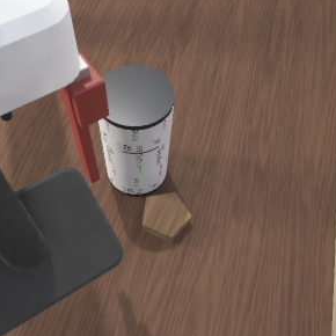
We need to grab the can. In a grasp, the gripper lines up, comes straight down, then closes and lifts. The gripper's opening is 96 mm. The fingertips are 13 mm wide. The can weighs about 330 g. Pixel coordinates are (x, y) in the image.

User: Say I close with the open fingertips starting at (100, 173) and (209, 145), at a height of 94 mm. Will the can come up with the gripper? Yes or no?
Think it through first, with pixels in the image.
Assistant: Way in: clear.
Between the pads: nothing. They close 9 mm to the side of it.
Answer: No
